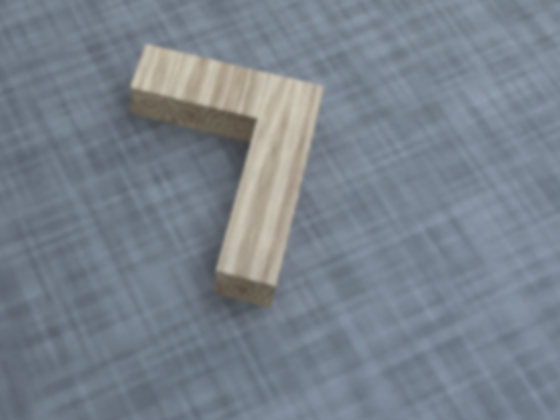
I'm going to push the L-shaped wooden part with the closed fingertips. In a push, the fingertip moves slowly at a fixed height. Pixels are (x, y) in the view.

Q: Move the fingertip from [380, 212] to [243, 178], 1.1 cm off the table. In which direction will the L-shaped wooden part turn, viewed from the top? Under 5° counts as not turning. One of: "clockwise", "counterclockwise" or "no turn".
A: clockwise

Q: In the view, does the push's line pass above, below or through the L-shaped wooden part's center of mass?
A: Below it

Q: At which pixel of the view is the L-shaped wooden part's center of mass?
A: [243, 151]

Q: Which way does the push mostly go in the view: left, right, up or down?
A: left
